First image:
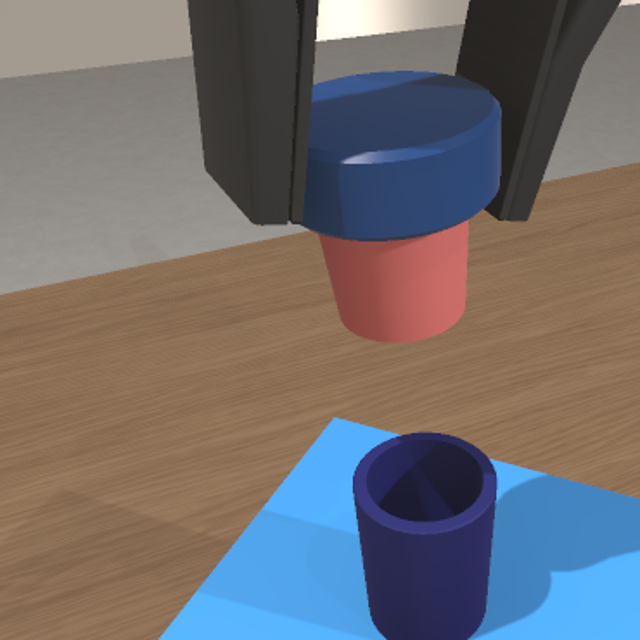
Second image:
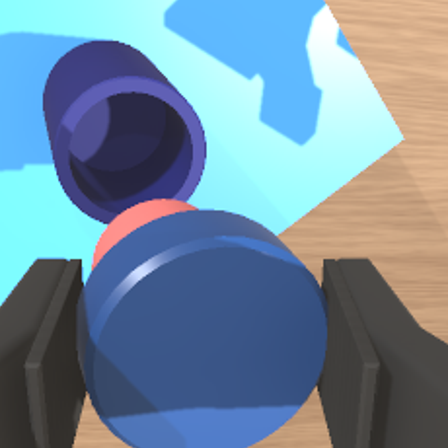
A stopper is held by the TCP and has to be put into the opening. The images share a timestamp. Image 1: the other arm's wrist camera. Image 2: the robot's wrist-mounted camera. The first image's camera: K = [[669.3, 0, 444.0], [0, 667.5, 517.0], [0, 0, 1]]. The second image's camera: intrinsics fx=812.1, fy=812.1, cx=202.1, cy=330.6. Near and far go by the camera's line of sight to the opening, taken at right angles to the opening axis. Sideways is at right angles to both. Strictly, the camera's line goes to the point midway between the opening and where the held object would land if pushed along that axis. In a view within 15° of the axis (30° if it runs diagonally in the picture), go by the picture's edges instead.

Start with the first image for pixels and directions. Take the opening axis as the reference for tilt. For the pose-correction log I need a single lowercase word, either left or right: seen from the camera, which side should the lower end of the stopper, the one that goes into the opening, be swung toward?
left
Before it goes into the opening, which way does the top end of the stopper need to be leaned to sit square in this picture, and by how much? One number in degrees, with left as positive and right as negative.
-3°
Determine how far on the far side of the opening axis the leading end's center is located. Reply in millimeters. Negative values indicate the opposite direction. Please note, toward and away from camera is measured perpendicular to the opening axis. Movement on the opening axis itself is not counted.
7.3
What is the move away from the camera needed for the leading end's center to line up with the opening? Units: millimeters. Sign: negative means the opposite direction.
-7.3
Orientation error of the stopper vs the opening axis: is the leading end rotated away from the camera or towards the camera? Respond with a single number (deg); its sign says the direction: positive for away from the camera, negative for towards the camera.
1
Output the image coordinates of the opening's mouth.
[425, 478]
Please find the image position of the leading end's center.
[402, 306]
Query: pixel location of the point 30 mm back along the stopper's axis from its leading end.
[382, 119]
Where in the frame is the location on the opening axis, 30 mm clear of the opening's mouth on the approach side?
[422, 357]
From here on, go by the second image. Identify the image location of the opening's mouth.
[131, 155]
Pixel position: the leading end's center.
[159, 264]
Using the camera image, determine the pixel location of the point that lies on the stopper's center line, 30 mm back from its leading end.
[211, 354]
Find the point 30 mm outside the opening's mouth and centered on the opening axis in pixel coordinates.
[157, 206]
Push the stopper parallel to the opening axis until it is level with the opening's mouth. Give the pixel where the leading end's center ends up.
[129, 194]
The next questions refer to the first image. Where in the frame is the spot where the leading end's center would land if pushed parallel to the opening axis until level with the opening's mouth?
[409, 455]
